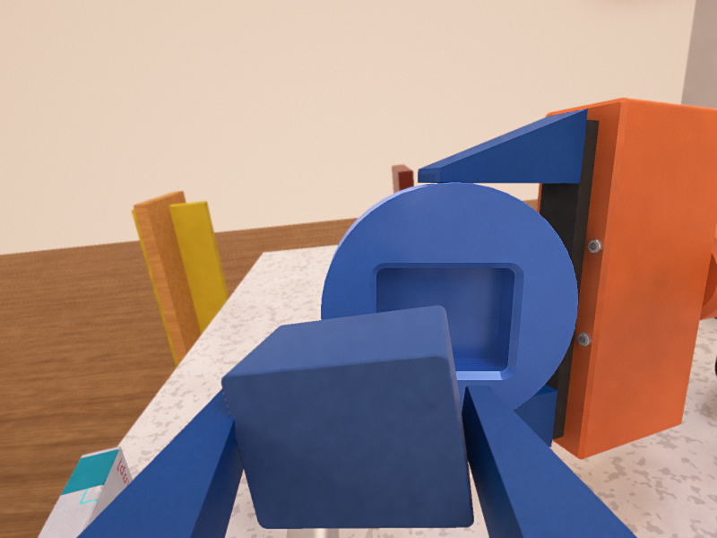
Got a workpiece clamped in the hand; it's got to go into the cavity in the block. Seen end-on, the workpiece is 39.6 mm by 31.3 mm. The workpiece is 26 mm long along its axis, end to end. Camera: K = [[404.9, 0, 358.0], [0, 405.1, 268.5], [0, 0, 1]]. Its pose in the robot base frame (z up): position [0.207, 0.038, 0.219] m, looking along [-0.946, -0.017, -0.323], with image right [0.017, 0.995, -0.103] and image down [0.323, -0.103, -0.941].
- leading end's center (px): (369, 379)
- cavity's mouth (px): (445, 323)
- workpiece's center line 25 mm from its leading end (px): (345, 446)
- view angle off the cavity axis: 22.6°
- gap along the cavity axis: 28.6 mm
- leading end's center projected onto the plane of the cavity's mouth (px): (366, 334)
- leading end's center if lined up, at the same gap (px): (471, 364)
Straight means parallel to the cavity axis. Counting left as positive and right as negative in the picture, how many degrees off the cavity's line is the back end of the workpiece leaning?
10.7°
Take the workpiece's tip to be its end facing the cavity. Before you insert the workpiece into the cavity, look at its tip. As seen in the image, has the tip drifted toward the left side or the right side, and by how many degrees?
The right side, 10.7 degrees
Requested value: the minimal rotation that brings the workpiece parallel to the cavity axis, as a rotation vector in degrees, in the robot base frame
[-1, 1, 11]
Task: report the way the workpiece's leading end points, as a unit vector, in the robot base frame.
[-0.97, 0.19, -0.14]
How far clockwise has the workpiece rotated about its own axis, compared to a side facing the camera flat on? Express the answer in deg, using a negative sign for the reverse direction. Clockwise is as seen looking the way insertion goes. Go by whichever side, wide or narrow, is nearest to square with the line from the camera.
-28.6
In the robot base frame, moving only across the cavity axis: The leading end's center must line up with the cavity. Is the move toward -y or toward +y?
+y
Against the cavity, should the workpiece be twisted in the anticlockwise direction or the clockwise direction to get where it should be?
clockwise
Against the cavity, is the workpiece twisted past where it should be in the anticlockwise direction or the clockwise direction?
anticlockwise
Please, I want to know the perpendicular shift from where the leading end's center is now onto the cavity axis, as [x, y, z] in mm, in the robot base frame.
[-0.1, 23.8, 1.1]
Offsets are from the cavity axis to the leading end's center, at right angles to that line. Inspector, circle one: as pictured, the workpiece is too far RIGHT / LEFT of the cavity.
Left
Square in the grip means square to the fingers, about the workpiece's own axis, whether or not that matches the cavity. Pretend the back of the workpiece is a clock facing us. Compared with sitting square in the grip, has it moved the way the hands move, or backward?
It has moved backward, 11.1°.
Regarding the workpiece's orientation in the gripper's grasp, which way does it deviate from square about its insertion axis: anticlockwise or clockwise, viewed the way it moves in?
Anticlockwise
